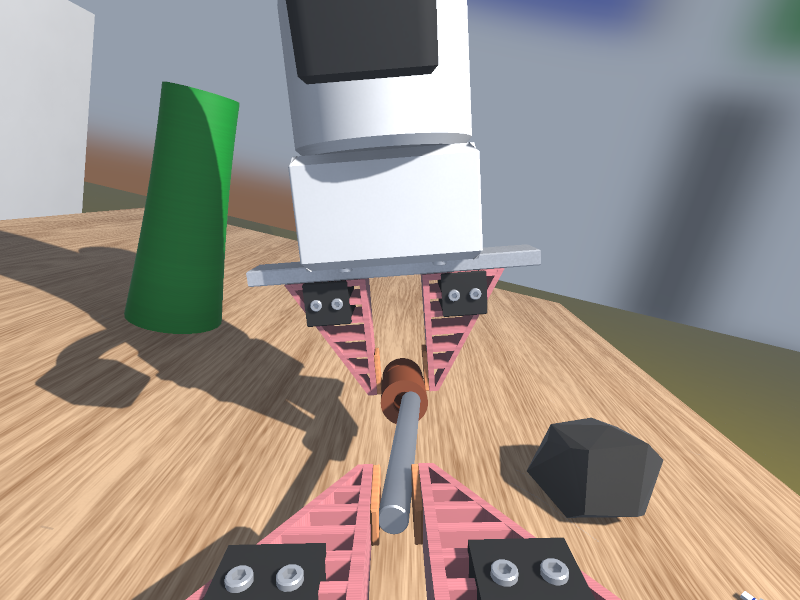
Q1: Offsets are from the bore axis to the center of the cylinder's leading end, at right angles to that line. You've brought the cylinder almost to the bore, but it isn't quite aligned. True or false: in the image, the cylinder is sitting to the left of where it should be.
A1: False
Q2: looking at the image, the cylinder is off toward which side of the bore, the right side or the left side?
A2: the right side
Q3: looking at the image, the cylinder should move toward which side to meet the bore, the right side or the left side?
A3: the left side
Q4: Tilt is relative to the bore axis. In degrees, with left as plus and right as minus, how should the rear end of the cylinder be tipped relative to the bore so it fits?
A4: -5°
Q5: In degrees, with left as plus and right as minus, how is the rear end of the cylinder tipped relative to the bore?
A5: +5°
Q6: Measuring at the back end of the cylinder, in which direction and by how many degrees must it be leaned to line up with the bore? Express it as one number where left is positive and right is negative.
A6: -5°
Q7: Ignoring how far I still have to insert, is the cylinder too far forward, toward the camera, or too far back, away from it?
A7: It's too far forward.
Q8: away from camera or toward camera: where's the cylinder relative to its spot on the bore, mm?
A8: toward camera, 1.5 mm
